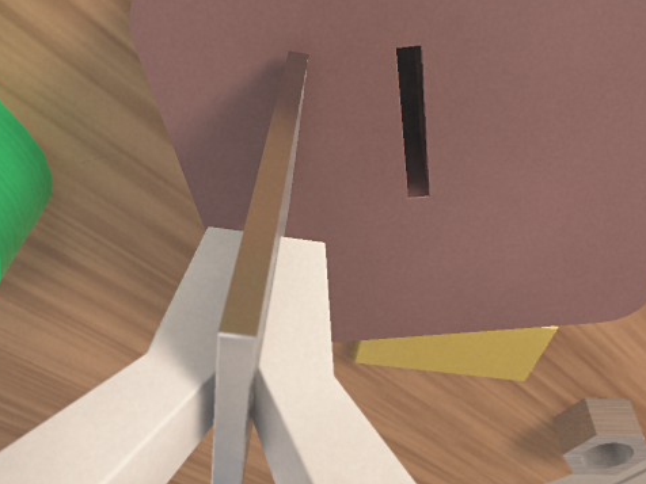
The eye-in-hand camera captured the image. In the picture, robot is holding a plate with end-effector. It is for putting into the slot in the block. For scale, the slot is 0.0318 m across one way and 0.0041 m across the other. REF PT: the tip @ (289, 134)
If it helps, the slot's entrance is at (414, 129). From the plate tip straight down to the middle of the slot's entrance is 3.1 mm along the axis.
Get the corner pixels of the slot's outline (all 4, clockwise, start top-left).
(396, 48), (420, 46), (428, 196), (408, 198)

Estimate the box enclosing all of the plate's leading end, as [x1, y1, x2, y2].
[272, 50, 308, 205]

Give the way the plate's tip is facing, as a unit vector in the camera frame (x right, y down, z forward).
[0.00, -0.62, 0.78]

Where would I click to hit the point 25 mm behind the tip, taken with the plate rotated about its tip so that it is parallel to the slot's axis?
(273, 227)

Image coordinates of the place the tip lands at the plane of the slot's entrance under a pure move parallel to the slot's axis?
(290, 125)

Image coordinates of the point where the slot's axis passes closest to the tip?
(415, 138)

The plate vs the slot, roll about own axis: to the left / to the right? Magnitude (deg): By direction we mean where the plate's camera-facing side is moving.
17° right

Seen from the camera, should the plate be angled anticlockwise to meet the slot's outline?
Yes

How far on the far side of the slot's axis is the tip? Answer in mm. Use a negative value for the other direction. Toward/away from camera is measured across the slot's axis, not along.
-0.4

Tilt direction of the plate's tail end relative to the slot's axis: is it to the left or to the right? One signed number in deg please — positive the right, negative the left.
0

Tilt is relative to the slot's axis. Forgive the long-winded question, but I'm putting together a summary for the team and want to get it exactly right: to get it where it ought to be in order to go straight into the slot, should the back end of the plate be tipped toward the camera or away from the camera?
Away

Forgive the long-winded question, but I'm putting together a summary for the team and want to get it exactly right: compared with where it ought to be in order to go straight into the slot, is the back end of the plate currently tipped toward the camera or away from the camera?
Toward
